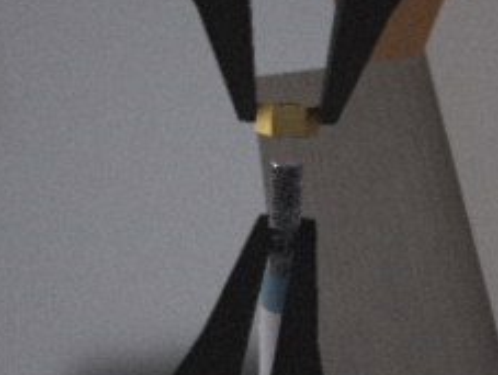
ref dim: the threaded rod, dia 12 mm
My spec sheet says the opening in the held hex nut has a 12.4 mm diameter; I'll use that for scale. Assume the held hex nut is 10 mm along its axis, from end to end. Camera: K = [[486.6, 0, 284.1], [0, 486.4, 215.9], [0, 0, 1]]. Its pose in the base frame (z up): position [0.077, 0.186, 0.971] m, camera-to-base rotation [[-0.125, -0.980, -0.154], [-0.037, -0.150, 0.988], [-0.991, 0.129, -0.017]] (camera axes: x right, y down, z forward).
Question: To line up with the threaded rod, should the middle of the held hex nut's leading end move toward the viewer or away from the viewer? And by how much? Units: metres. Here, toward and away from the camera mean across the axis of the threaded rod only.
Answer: Hard to tell from this view: probably between 0.0120 m toward and 0.0030 m away. I'd look again from closer, or from another side.
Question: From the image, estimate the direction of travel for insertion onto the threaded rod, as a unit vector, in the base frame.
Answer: [-0.97, 0.18, 0.15]
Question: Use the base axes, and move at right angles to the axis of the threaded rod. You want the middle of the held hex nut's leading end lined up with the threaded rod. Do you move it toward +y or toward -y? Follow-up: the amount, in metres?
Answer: Unclear from this view: probably between 0.0080 m -y and 0.0080 m +y. A closer look or another angle would help.
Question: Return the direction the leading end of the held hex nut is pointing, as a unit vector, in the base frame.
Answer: [-0.97, 0.14, 0.18]
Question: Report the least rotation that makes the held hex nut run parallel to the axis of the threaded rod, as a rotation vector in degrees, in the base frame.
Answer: [-1, -2, -2]
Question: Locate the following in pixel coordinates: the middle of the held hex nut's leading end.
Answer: [286, 133]
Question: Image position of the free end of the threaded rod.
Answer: [286, 161]
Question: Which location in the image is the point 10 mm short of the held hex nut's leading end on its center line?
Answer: [288, 104]
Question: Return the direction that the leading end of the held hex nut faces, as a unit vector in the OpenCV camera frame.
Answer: [-0.07, 0.96, 0.28]
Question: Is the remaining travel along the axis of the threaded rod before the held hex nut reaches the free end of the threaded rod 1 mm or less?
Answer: no
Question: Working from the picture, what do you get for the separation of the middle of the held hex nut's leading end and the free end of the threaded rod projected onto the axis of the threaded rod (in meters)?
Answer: 0.0093
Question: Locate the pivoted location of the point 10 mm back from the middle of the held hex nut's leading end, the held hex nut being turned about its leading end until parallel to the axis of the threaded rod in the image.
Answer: [287, 104]
